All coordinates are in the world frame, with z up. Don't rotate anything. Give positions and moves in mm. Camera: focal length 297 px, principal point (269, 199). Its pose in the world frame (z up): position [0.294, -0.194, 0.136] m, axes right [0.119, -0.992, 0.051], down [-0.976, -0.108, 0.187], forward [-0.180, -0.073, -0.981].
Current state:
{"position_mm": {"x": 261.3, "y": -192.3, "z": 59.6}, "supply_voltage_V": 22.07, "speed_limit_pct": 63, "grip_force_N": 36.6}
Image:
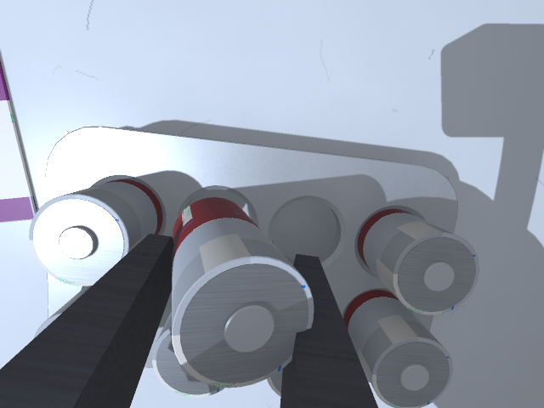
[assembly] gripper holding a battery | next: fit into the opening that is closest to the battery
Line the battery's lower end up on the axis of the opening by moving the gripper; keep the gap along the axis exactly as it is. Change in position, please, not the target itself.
{"x": 0.2, "y": -0.2, "z": 0.0}
